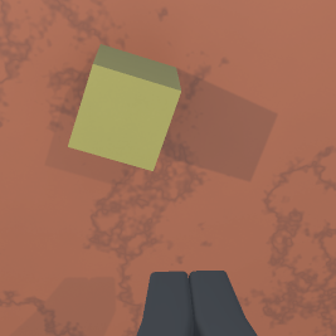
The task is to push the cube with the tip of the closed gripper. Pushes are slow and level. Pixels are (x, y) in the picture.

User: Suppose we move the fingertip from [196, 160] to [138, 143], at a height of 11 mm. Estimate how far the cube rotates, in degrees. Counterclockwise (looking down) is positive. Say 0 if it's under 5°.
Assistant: -38

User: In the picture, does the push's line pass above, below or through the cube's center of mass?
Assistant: Below it

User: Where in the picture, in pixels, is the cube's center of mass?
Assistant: [125, 104]

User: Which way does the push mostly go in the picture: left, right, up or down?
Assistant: left
